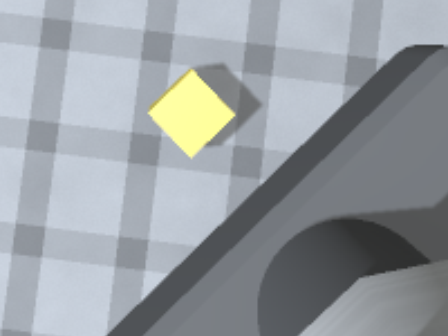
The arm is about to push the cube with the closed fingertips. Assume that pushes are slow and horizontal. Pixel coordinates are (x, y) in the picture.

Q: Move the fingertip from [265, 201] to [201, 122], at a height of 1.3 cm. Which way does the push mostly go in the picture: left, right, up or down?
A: up

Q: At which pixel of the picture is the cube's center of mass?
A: [190, 110]

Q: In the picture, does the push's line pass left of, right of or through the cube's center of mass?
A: Through it

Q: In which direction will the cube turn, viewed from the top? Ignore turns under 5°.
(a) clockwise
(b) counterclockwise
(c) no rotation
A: c
